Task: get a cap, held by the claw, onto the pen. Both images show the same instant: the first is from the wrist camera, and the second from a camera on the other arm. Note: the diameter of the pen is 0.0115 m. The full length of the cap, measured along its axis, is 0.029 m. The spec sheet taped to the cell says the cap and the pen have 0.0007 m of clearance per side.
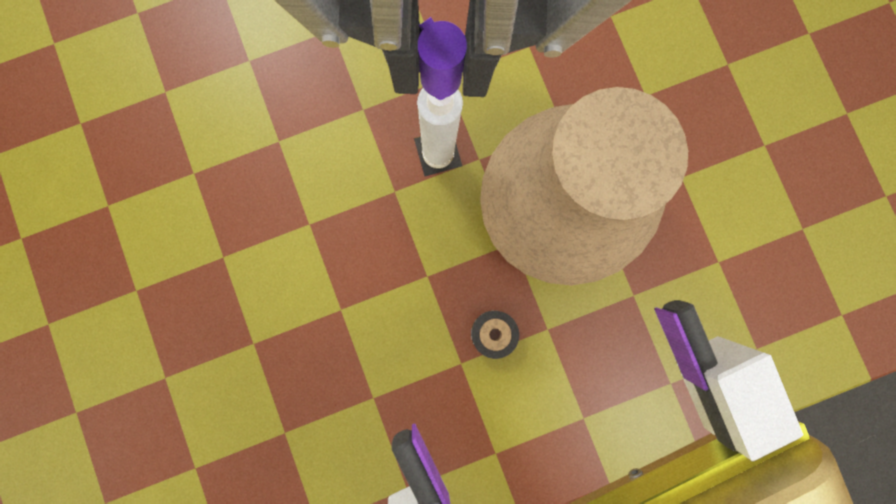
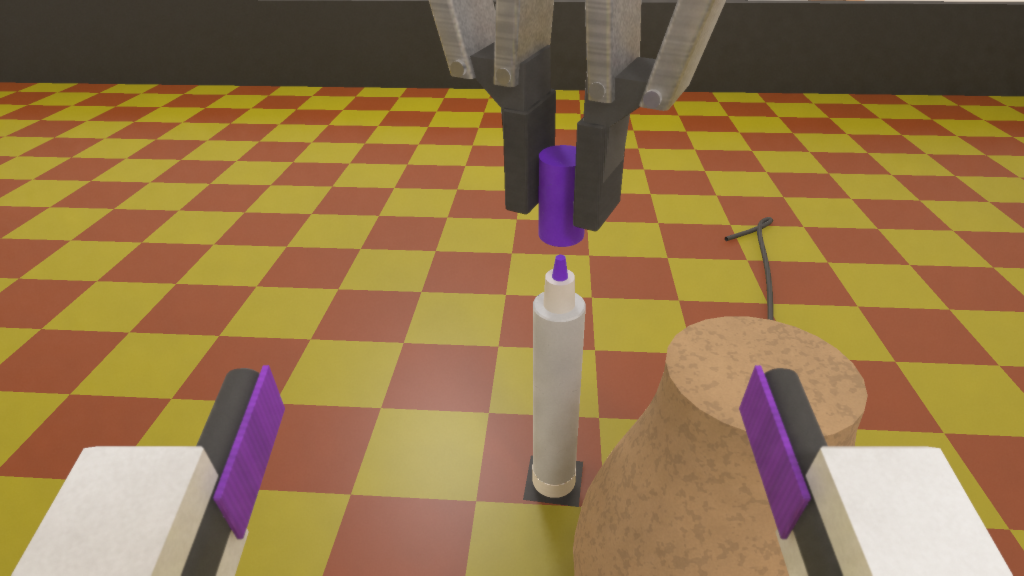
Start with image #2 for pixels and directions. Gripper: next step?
It's lined up and straight, so push it straight on.
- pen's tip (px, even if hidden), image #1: x=440, y=86
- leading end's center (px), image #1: x=441, y=77
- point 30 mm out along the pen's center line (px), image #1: x=441, y=55
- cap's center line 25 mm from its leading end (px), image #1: x=442, y=50
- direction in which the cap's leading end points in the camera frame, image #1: [-0.02, 0.00, 1.00]
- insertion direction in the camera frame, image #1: [-0.02, 0.00, 1.00]
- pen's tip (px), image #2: x=560, y=257
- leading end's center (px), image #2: x=561, y=234
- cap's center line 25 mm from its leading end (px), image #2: x=563, y=167
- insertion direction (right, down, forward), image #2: [0.02, 0.80, 0.60]
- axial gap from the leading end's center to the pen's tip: 9.2 mm
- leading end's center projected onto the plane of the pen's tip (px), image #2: x=560, y=257
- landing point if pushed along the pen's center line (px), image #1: x=440, y=86
